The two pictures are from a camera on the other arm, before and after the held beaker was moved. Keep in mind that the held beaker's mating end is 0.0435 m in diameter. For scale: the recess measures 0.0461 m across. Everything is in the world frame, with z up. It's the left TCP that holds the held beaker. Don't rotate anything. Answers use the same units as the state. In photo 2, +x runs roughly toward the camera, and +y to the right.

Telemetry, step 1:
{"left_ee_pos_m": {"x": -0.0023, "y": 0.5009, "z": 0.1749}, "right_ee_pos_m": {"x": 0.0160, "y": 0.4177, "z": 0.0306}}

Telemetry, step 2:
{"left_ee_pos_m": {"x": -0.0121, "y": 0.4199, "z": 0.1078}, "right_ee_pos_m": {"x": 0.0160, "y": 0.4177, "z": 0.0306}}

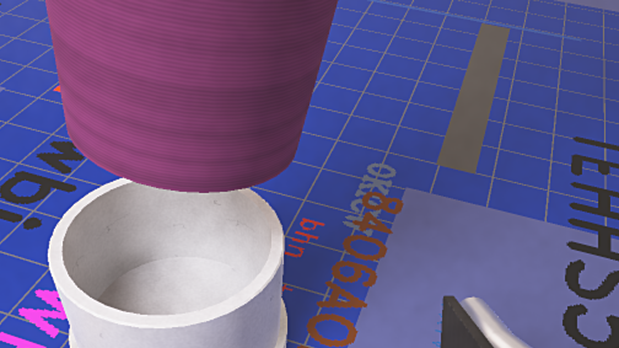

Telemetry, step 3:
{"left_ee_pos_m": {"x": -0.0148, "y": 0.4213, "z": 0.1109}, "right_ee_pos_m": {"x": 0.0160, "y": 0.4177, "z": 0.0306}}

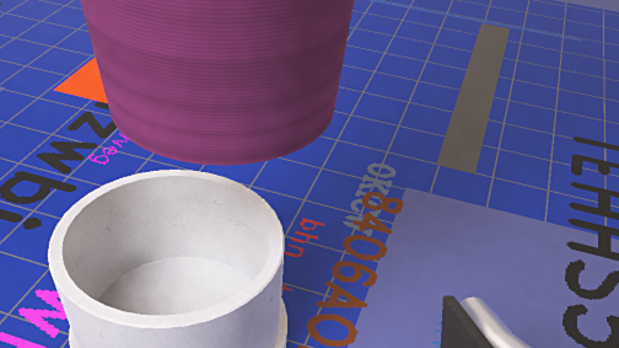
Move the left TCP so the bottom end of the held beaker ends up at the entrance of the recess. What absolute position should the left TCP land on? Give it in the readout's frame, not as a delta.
{"x": -0.0084, "y": 0.4079, "z": 0.0812}
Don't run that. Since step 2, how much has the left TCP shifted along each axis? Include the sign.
{"x": -0.0027, "y": 0.0014, "z": 0.0031}
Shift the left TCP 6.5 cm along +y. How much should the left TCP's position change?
{"x": 0.0000, "y": 0.0650, "z": 0.0000}
